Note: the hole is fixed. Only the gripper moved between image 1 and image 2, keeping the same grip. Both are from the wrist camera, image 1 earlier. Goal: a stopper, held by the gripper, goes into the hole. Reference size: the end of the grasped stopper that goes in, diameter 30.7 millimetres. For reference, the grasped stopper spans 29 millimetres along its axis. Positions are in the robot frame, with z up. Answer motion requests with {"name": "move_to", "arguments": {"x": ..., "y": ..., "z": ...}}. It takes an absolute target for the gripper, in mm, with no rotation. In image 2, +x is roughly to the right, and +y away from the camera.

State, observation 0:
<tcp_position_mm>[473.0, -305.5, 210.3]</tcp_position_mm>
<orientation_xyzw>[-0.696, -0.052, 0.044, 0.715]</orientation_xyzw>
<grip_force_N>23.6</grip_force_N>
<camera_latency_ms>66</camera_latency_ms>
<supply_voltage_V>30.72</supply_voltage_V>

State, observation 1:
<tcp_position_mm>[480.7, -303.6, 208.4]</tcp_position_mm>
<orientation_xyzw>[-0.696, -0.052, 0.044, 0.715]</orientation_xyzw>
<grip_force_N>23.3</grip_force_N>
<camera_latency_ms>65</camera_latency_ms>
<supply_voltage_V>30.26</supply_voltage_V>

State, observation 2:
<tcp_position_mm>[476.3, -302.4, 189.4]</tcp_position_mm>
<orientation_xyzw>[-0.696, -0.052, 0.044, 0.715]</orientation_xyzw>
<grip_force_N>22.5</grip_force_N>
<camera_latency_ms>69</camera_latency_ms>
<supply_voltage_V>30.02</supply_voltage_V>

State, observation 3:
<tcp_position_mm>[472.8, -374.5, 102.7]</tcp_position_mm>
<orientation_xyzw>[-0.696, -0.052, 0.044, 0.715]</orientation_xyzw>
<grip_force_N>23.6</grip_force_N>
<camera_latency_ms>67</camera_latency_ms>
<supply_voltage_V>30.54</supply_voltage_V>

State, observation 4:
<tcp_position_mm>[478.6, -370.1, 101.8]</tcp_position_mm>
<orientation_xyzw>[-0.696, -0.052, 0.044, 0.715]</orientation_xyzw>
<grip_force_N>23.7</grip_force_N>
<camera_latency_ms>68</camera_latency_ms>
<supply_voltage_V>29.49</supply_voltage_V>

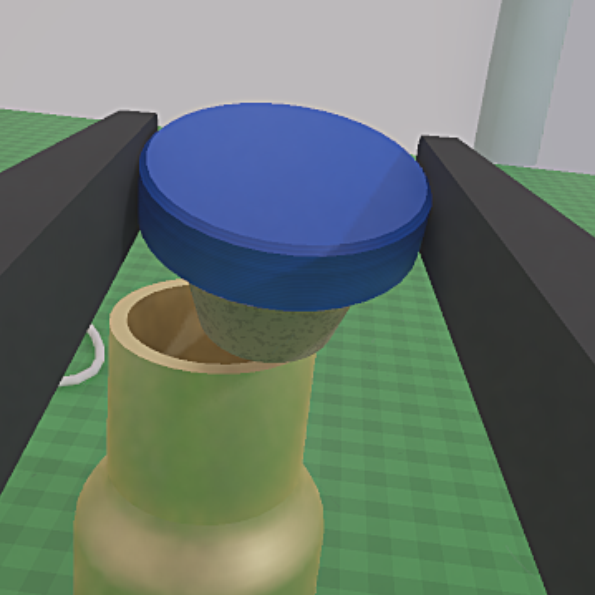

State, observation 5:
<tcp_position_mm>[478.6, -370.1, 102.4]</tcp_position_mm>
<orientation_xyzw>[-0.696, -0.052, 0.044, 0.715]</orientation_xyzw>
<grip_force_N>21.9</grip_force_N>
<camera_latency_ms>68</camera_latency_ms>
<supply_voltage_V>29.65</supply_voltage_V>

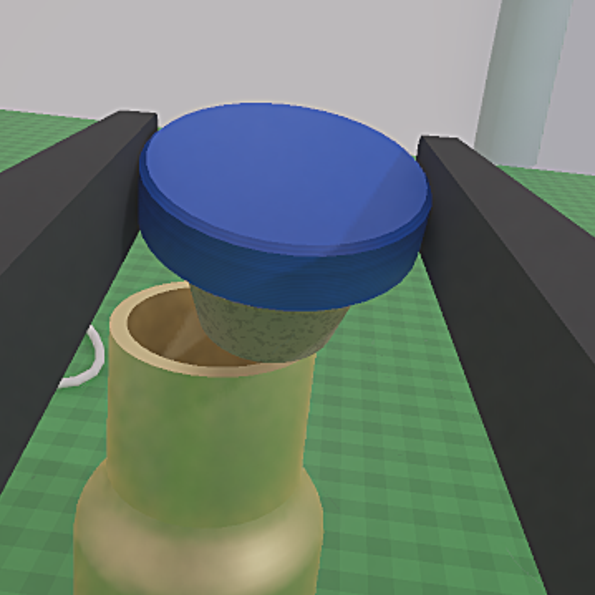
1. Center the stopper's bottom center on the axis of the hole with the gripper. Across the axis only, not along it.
{"name": "move_to", "arguments": {"x": 468.7, "y": -364.4, "z": 102.4}}
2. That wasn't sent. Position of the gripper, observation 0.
[473.0, -305.5, 210.3]
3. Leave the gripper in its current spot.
{"name": "move_to", "arguments": {"x": 478.6, "y": -370.1, "z": 102.4}}
